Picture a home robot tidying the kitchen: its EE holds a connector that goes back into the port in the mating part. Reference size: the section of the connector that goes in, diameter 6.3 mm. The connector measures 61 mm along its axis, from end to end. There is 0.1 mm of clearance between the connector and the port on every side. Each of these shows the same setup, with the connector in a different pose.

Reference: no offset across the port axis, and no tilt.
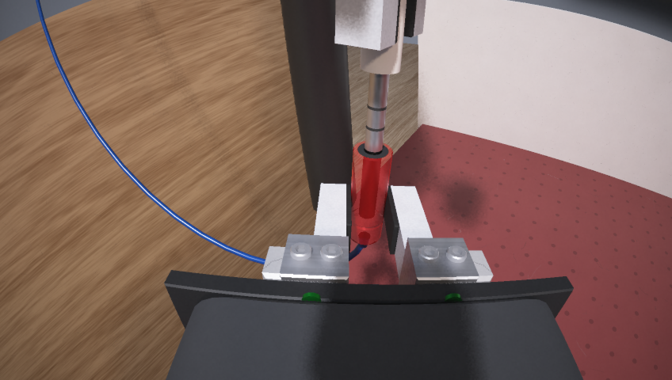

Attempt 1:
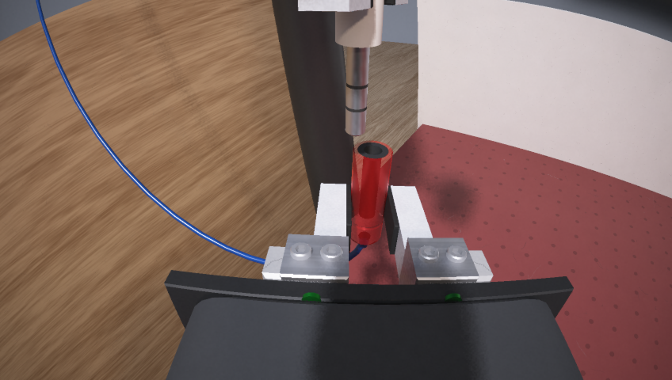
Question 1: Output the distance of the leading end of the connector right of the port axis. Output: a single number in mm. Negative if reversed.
-6.4
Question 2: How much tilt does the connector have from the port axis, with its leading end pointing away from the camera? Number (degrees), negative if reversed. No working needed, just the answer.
4

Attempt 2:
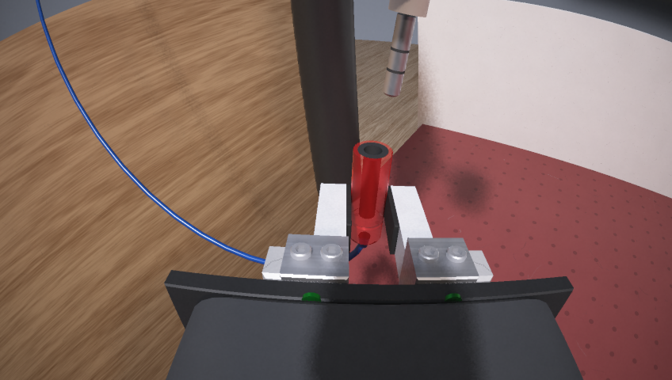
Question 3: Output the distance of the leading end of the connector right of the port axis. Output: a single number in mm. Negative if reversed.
4.3

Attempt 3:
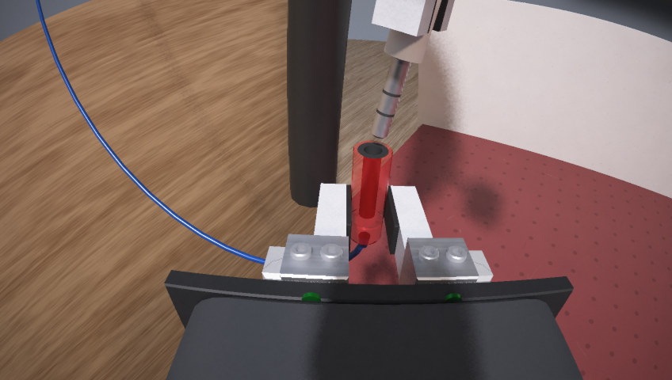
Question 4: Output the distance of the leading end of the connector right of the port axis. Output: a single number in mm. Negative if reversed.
1.3
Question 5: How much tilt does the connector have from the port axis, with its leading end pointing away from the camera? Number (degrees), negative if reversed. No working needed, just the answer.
-2

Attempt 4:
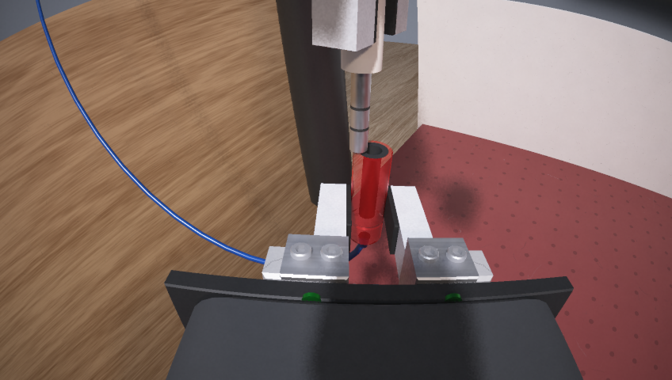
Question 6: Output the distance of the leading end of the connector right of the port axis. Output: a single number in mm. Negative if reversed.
-5.2
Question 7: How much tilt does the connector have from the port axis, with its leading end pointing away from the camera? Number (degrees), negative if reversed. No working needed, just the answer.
-1

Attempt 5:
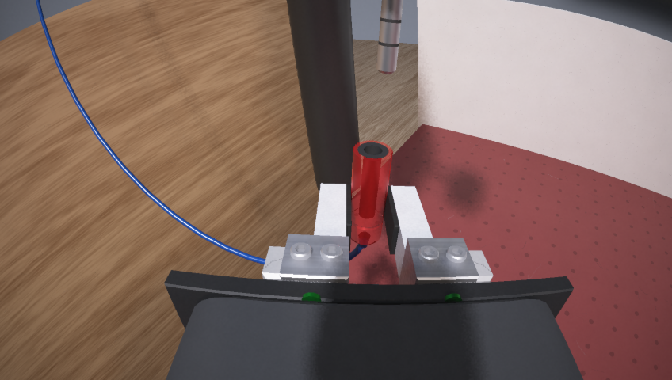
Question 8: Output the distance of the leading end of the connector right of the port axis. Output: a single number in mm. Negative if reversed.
1.9
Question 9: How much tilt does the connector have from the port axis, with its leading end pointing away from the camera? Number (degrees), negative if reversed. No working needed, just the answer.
-2

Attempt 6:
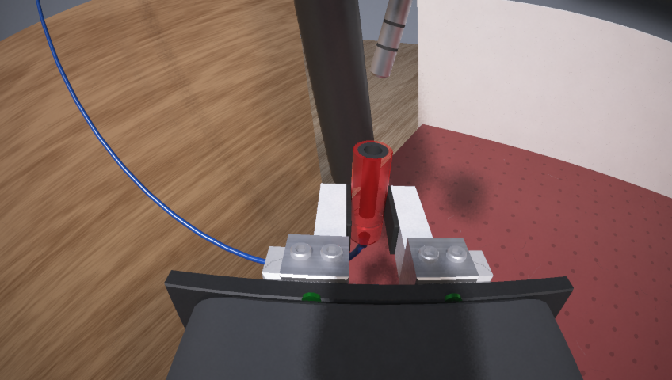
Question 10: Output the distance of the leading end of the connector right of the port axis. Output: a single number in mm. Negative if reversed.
-0.2

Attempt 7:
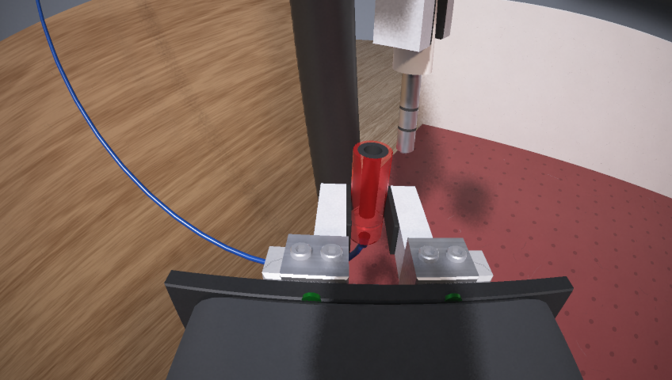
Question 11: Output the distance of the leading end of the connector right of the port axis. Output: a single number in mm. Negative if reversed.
11.2
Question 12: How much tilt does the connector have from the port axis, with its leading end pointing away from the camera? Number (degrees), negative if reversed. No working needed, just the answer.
-1
